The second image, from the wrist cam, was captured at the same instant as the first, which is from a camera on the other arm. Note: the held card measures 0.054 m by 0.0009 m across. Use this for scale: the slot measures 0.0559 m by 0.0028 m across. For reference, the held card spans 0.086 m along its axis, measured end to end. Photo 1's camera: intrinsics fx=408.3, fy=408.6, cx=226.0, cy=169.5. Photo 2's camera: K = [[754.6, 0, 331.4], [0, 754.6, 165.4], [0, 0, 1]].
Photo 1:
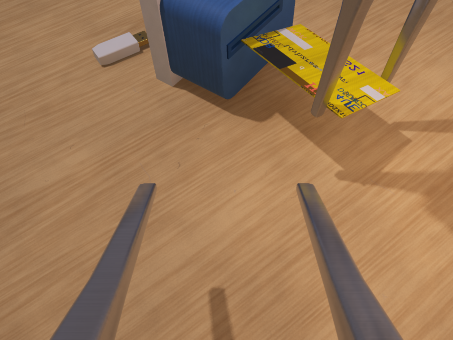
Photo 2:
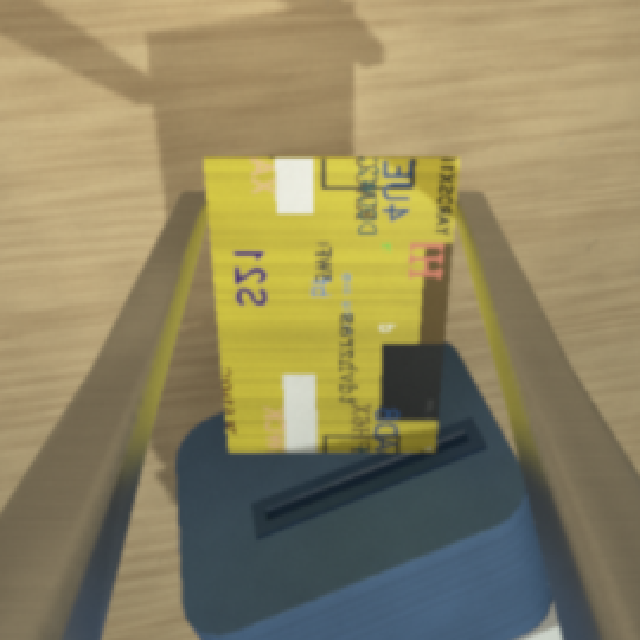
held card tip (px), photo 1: [271, 31]
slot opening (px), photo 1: [257, 26]
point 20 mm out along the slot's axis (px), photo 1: [283, 37]
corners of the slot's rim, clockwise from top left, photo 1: [231, 47], [280, 4], [279, 8], [231, 51]
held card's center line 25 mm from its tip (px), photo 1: [297, 50]
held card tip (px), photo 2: [331, 451]
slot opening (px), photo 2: [367, 474]
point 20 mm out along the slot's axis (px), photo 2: [346, 424]
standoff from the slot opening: 8 mm
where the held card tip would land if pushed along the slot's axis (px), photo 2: [339, 470]
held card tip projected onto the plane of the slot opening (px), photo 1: [262, 28]

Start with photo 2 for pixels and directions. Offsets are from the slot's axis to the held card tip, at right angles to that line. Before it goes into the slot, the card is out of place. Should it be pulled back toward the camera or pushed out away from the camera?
Pulled back

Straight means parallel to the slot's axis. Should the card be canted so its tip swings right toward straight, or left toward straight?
Right

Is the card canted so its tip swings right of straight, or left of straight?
Left

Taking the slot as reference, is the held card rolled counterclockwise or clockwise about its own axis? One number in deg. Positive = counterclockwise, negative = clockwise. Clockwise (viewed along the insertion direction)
-12

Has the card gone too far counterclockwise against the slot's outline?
No

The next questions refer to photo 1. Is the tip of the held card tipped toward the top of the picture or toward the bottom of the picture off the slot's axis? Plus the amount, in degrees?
10° up
